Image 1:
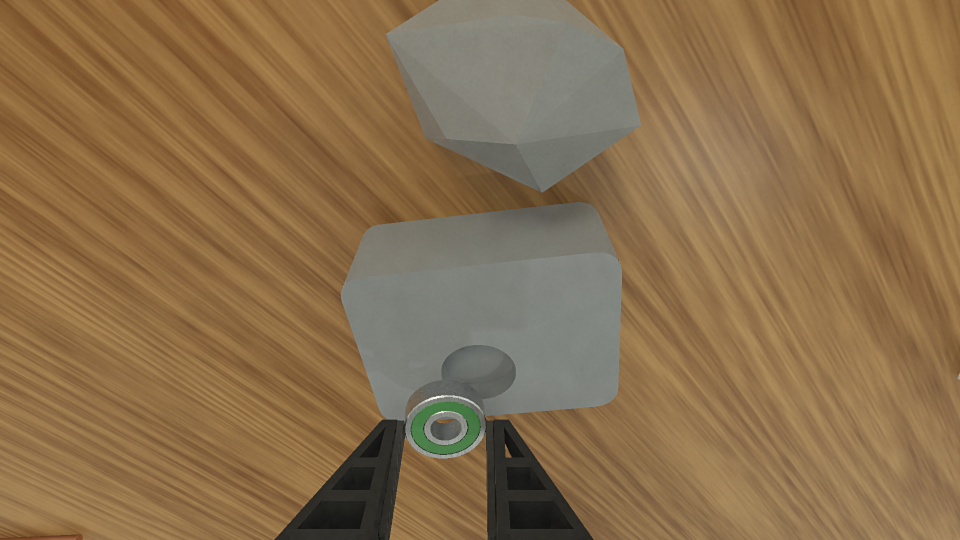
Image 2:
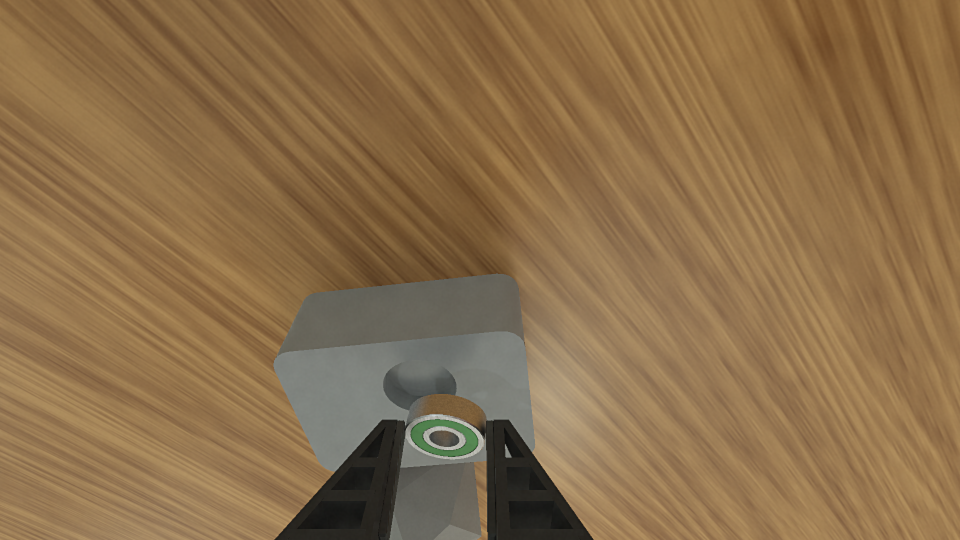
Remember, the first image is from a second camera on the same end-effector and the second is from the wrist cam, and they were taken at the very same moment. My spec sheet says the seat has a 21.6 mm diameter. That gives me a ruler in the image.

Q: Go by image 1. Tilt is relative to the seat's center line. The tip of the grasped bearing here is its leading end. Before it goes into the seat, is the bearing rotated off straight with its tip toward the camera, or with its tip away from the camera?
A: It's rotated with its tip away from the camera.
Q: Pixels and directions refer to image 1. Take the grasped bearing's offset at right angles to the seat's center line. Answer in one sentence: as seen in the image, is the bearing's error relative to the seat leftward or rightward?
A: Its error is leftward.
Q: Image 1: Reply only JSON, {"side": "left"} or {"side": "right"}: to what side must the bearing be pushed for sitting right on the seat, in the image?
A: {"side": "right"}
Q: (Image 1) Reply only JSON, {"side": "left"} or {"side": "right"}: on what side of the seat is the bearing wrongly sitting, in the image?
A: {"side": "left"}
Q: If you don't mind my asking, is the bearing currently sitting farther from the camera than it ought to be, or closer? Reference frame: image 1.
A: farther
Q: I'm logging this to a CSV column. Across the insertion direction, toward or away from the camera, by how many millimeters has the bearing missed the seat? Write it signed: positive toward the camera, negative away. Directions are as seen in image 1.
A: -2.1
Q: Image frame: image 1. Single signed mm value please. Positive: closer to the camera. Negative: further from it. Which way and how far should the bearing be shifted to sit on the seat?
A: 2.1
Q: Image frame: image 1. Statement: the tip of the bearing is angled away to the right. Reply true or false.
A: false
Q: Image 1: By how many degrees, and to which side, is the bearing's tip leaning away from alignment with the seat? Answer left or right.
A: 5 degrees, left
